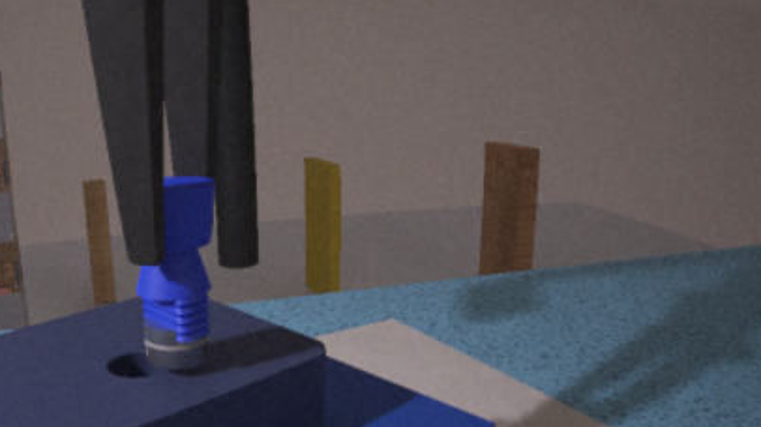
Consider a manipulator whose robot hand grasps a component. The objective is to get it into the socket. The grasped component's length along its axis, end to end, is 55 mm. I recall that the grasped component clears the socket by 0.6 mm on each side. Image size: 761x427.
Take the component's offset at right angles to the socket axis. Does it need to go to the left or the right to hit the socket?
left
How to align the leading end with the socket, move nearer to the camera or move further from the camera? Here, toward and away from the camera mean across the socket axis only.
further
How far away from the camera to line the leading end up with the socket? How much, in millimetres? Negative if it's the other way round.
5.7
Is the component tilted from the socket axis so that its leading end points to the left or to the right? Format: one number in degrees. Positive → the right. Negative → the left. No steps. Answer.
0
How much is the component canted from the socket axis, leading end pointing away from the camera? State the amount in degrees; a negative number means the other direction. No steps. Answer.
0
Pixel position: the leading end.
[178, 356]
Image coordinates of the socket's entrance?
[139, 363]
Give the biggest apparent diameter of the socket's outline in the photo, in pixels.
65 px
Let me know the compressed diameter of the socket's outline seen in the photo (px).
26 px
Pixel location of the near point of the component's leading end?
[180, 369]
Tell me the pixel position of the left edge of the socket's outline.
[107, 365]
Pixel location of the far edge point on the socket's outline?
[139, 350]
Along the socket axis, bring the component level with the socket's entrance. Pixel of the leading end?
[179, 367]
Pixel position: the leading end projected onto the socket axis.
[138, 353]
